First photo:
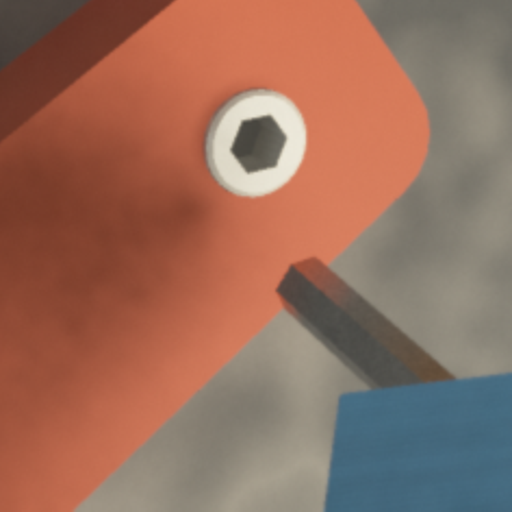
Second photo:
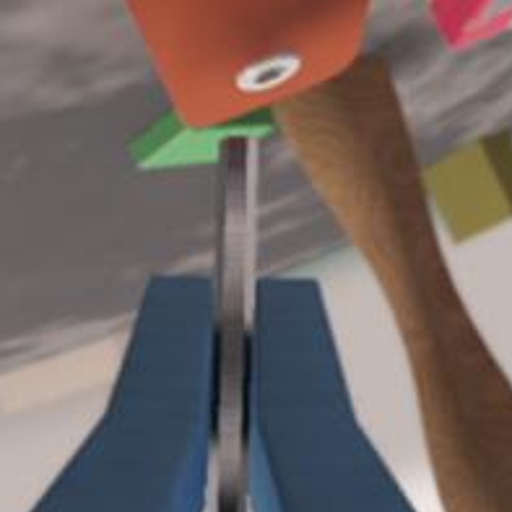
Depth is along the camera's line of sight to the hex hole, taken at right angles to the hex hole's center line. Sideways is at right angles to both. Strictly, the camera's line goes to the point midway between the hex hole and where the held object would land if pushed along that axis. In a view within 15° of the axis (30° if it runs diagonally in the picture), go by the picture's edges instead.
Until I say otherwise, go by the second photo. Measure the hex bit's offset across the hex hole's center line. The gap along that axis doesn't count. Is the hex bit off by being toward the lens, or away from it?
Toward the lens, 5.9 mm.
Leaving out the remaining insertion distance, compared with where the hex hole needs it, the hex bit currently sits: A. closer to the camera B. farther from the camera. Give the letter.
A
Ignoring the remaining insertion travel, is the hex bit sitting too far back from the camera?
No.
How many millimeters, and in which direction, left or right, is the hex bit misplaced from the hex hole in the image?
6.7 mm, left
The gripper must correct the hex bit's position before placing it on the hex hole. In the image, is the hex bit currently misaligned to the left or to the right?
To the left
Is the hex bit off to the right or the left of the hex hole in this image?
The left
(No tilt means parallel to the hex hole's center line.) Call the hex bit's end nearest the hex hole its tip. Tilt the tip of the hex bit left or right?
Left
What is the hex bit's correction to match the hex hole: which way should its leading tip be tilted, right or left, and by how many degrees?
Left, 23 degrees
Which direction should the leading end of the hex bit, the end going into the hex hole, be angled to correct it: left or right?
left
